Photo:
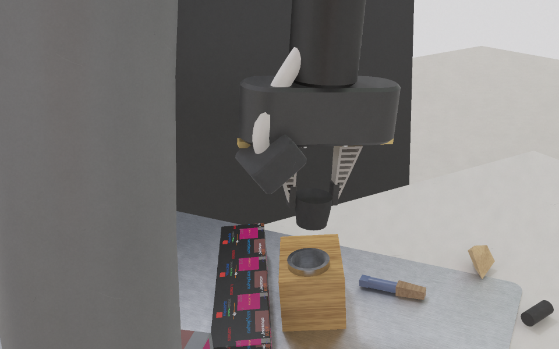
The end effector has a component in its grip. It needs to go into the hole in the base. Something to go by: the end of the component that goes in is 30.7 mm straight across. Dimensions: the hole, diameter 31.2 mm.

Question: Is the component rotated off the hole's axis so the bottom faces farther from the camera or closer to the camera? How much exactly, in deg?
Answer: 2° closer

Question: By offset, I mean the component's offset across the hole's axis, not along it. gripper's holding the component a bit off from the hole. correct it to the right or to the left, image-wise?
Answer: to the left

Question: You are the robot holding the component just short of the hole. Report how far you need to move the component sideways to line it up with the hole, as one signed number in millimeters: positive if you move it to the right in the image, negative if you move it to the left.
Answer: -4.4 mm

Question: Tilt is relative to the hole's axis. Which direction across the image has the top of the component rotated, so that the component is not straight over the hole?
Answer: Right
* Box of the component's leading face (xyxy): [296, 216, 326, 230]
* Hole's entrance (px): [308, 258]
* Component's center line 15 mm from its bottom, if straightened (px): [310, 208]
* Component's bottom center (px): [311, 223]
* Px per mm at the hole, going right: 1.1
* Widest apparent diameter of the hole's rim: 35 px
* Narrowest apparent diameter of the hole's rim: 19 px
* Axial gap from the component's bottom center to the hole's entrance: 0.0348 m
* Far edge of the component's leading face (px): [310, 216]
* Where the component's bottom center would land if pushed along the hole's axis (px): [313, 257]
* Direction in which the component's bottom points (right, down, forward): [-0.05, 0.93, 0.37]
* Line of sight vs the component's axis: 63°
